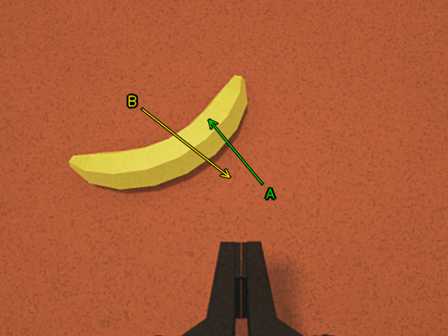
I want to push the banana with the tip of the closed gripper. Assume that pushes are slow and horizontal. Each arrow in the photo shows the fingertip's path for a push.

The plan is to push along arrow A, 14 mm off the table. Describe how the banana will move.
It slides, and turns counterclockwise by about 20° (seen from above).
